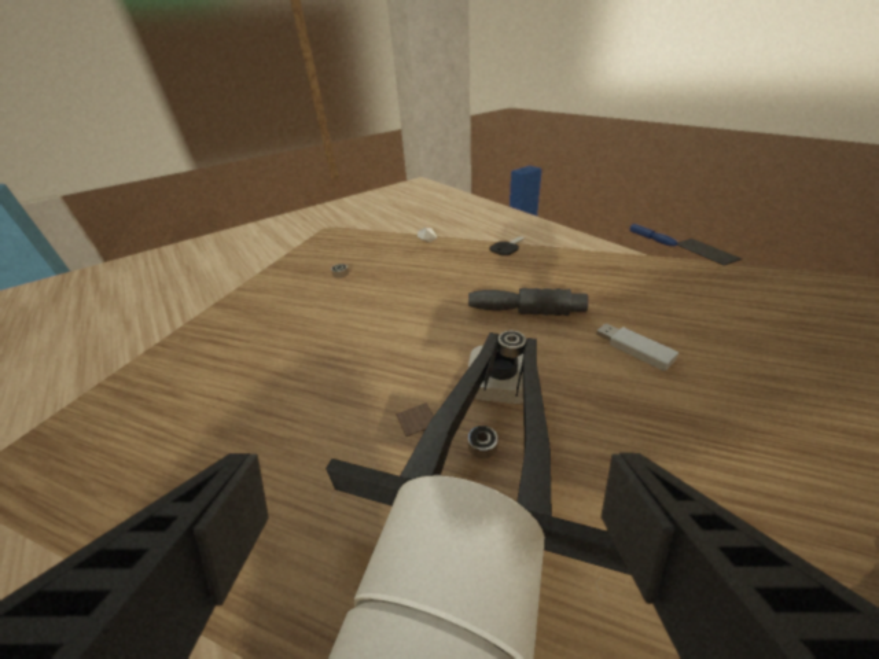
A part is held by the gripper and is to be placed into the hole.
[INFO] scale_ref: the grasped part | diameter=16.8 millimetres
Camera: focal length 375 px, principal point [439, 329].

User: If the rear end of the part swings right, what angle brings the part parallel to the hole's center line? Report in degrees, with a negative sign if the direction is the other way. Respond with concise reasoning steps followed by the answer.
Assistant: Lower end at [511, 348]
10 mm back along its center line: [512, 335]
If it were straight, that would be at [512, 335]
The difference has a component of 0.0 px left
At about 1.69 px/mm, that's 0.0 / 1.69 = 0.0 mm
Its rear end leans asin(0.0 / 10) = 0° that way
Answer: 0
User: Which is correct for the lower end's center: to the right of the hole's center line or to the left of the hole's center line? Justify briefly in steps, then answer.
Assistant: Lower end at [511, 348], hole at [501, 359]
Gap along the axis ≈ 10.1 mm
Pushed straight in, it lands at [510, 360]
Its miss has a component of 8.8 px right
Scale that way ≈ 1.59 px/mm
Offset = 8.8 / 1.59 = 5.5 mm
Answer: right
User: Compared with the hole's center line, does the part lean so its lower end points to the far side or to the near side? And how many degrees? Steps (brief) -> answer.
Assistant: If it were straight, the part would be seen about 50° from end-on
It's seen about 50° from end-on
Its rear end leans 50 - 50 = 0°
Answer: 0 degrees
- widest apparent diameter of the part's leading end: 27 px
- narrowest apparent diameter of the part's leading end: 17 px
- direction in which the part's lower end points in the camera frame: [0.06, 0.79, 0.61]
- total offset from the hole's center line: 5.6 mm
